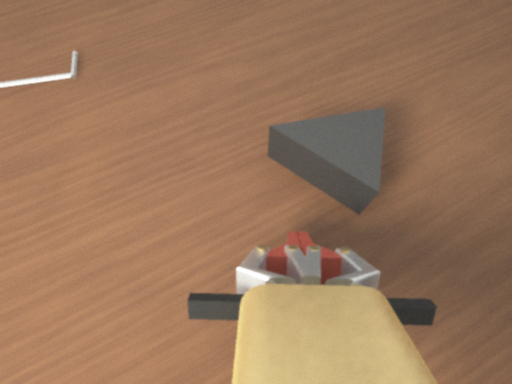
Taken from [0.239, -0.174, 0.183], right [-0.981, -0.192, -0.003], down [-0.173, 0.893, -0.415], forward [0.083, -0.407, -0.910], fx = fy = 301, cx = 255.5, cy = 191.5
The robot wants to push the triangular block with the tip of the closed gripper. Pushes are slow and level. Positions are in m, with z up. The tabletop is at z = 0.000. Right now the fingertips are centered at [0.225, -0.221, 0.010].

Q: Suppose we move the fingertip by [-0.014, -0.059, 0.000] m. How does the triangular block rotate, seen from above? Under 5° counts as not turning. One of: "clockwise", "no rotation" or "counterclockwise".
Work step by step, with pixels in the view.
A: The push goes from [296, 248] to [330, 165].
In the view, it goes mostly up.
The center of mass is at [336, 155]. Projected to the push's height, it's at [333, 161].
The push's line passes through the center of mass.
Pushing up, through the center of mass, slides it with almost no turn.
Answer: no rotation

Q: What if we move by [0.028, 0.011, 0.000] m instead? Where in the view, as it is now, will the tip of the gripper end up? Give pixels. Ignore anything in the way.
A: [245, 258]
